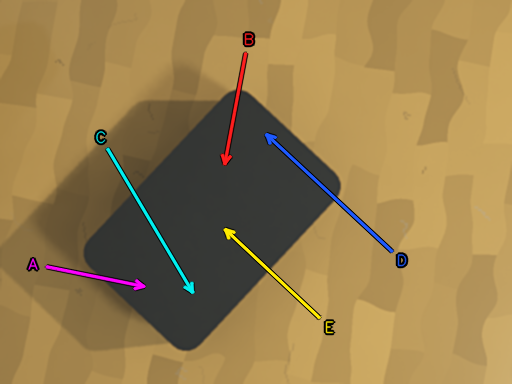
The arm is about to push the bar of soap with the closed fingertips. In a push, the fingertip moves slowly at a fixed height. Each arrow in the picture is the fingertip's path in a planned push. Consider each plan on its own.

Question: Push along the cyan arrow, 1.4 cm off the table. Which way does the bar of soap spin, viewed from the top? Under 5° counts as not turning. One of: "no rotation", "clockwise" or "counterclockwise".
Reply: counterclockwise

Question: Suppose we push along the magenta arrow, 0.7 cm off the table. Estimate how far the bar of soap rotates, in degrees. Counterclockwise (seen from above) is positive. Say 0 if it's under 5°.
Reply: 12
